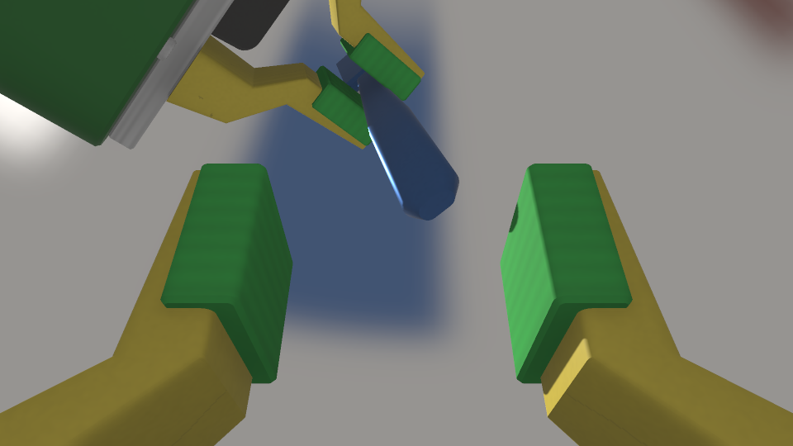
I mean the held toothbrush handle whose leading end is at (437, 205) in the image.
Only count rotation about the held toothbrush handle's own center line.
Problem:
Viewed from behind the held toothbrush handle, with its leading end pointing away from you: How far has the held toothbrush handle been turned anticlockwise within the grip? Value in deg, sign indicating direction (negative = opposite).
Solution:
11
